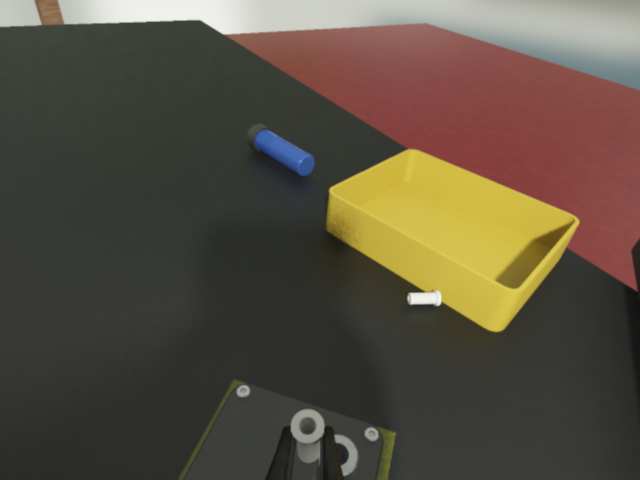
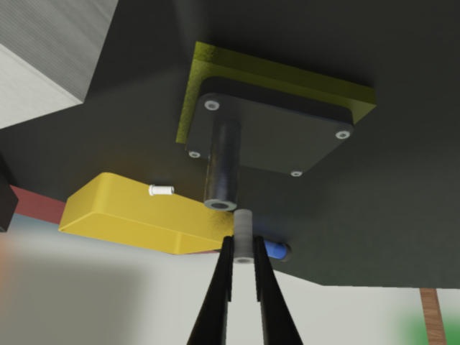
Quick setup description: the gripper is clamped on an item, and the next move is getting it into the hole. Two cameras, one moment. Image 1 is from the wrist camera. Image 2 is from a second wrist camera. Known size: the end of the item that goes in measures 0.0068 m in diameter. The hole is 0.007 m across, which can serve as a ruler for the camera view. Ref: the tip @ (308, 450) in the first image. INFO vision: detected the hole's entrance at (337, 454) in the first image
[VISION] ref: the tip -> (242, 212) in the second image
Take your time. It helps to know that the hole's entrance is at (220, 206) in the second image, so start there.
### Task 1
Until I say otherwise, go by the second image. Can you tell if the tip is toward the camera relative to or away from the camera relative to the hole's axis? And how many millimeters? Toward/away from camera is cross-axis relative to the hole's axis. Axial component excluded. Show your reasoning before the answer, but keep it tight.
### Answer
The second image: tip at (242, 212), hole at (220, 206)
The first image: tip at (308, 450), hole at (337, 454)
Let g be the gap along the axis, d the offset away from the second image's camera, and s the offset to the right in the second image
s ≈ 9.0 mm
In the second image it looks 1.8 mm out along the axis: 0.95 g + 0.31 d - 0.01 s = 1.8
In the first image it looks -1.2 mm out along the axis: 0.44 g + 0.88 d - 0.15 s = -1.2
Solving: g = 2.3 mm, d = -1.0 mm
So: Toward, 1.0 mm
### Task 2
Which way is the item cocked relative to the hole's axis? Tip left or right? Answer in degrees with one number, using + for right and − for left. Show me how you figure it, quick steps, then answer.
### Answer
Tip at (242, 212)
10 mm back along its center line: (243, 238)
If it were straight, that would be at (241, 239)
The difference has a component of 1.7 px right
At about 2.74 px/mm, that's 1.7 / 2.74 = 0.6 mm
Its tail end leans asin(0.6 / 10) = 3° that way, so its tip points left
So: -3
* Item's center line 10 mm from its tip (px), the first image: (308, 437)
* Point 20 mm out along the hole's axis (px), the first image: (344, 419)
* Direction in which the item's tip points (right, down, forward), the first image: [0.00, 0.72, 0.69]
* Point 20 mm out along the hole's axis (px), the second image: (215, 259)
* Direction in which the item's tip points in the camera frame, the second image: [0.01, -0.86, 0.51]
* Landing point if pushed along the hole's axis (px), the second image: (243, 207)
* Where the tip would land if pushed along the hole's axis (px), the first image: (308, 454)
